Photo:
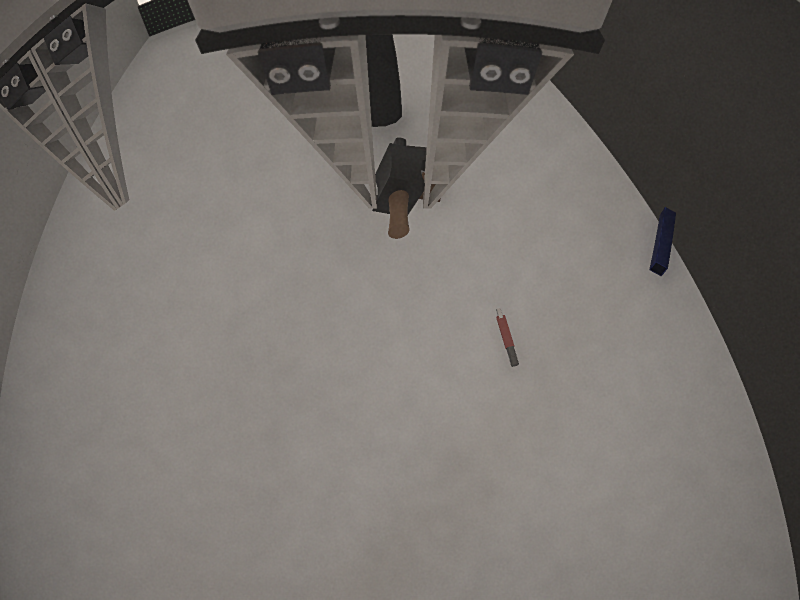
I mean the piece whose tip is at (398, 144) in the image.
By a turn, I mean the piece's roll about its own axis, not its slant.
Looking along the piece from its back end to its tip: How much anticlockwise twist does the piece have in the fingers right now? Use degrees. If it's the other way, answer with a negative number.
-19
